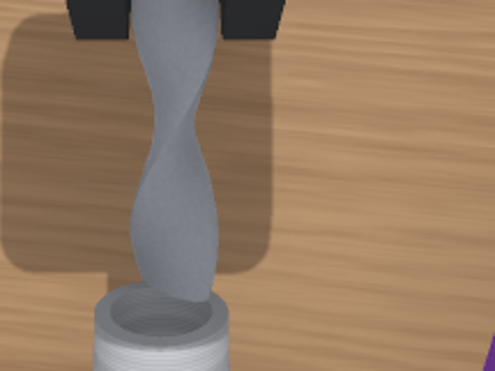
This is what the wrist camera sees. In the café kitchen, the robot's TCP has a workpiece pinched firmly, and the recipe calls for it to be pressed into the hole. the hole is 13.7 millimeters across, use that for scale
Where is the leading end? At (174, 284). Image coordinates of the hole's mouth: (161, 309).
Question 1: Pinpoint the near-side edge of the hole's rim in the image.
(160, 336)

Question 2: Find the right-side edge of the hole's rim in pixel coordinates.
(212, 309)

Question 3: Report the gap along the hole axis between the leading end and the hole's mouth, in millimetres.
1.3 mm

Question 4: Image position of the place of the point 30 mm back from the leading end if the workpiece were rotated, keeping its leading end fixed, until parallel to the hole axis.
(173, 70)

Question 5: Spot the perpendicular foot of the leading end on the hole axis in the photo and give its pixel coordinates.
(161, 299)

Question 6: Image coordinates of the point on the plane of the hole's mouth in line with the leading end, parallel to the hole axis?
(174, 293)

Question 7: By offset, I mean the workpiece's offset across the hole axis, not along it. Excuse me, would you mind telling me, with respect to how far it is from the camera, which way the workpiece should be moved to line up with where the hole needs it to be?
Nearer the camera

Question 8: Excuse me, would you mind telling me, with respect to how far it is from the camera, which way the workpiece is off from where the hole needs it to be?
Too far from the camera

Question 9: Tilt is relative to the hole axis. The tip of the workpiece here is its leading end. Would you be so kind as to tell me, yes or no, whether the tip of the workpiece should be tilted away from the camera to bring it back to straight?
No
